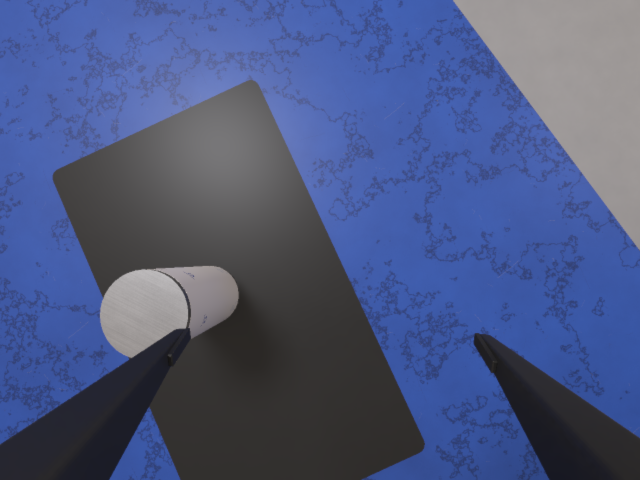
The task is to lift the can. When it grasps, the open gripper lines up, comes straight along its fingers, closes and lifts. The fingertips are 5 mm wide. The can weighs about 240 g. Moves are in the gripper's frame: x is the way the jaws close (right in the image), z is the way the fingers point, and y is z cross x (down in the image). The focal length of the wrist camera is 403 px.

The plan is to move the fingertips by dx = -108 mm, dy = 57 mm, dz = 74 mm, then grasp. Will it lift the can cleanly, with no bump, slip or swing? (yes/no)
no

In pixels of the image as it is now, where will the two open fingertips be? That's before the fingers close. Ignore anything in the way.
(62, 350) and (237, 354)

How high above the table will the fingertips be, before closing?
131 mm

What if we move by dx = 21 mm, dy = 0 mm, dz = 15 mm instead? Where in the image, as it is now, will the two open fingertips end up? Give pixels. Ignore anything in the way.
(252, 315) and (512, 319)

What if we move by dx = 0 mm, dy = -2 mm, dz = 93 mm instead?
(243, 248) and (421, 250)

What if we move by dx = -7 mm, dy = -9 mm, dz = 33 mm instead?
(198, 277) and (436, 281)

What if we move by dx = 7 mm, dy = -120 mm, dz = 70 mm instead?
(233, 19) and (469, 18)
